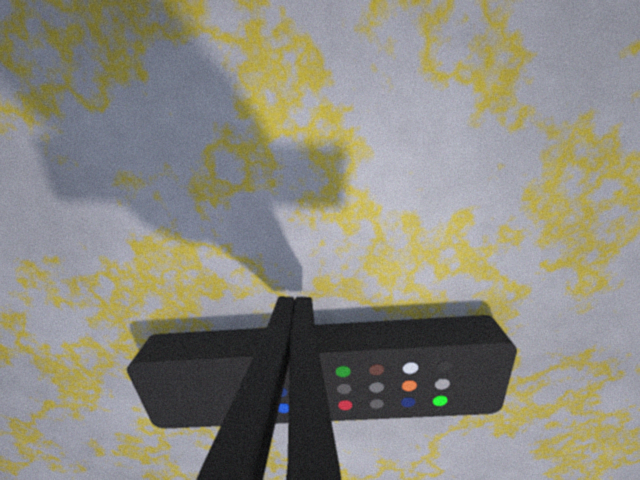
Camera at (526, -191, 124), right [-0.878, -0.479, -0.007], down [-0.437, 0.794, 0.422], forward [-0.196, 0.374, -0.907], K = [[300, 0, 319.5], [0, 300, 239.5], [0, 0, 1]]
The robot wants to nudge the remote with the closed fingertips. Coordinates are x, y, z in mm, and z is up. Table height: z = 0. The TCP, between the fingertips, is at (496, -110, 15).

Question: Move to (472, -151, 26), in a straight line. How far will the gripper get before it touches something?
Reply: All the way

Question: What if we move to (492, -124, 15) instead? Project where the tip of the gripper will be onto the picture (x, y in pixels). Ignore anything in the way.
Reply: (317, 290)

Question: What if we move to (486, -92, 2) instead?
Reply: (298, 327)
